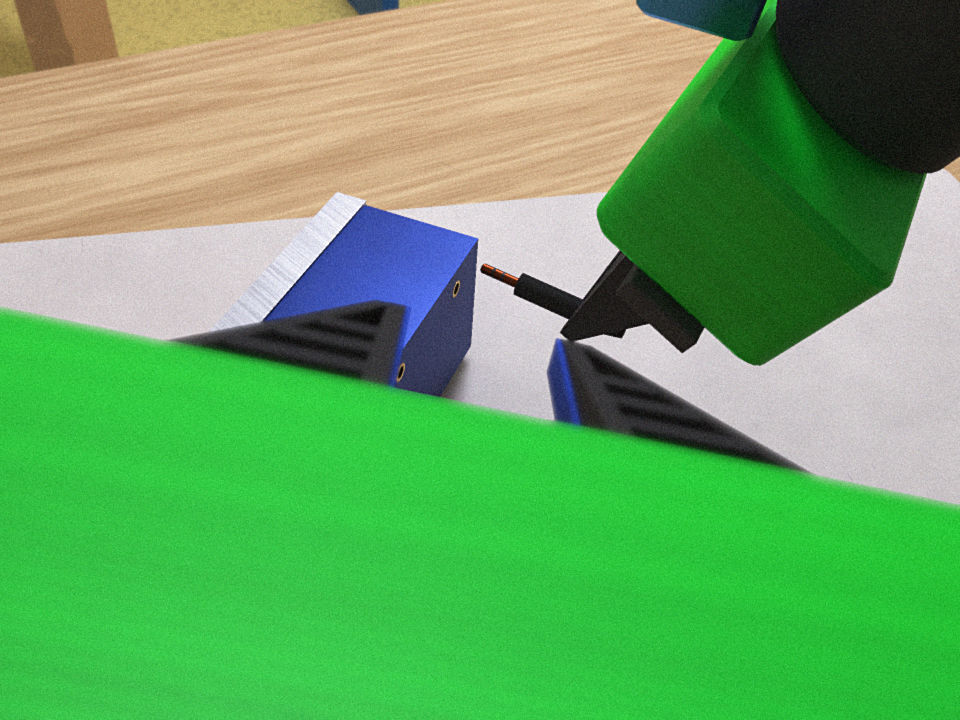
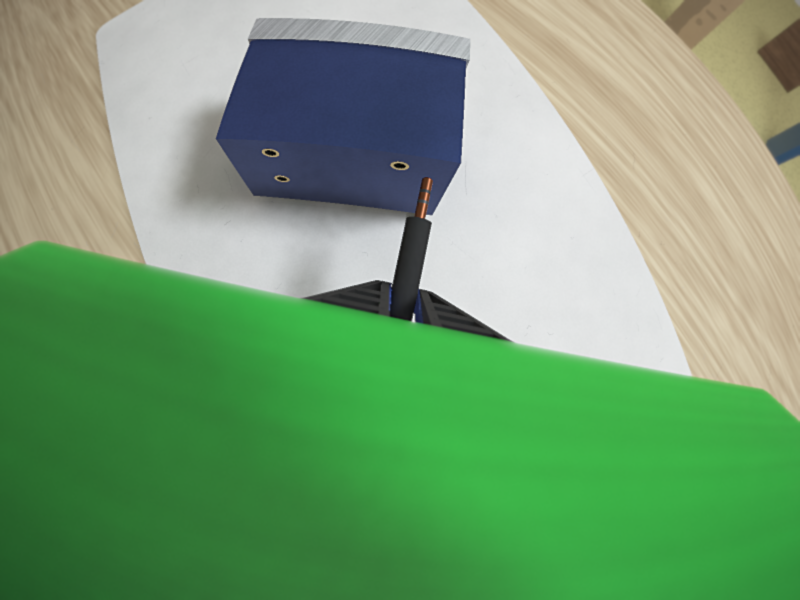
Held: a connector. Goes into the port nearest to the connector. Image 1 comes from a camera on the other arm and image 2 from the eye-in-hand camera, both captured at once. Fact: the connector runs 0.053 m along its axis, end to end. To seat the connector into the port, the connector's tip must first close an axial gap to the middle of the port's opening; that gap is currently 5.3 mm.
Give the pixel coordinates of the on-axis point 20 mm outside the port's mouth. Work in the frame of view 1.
x=512, y=306

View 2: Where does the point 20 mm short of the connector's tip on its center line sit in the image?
x=415, y=239

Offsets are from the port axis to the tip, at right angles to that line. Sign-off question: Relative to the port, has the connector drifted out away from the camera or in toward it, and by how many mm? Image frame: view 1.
Out away from the camera, 3.6 mm

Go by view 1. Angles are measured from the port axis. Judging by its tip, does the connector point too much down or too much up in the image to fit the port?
up

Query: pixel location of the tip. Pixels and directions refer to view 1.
x=481, y=267

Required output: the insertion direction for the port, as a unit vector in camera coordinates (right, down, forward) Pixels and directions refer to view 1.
[-0.92, -0.30, 0.23]

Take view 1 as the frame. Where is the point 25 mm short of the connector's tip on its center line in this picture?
x=548, y=297

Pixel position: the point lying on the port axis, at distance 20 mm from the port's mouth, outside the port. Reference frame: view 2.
x=392, y=223

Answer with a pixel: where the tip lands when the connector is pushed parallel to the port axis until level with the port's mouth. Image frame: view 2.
x=429, y=163

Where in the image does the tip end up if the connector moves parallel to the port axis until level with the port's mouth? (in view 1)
x=467, y=262

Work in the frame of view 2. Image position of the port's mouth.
x=399, y=165

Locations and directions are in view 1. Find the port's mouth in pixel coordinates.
x=456, y=288

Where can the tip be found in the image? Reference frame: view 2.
x=427, y=178
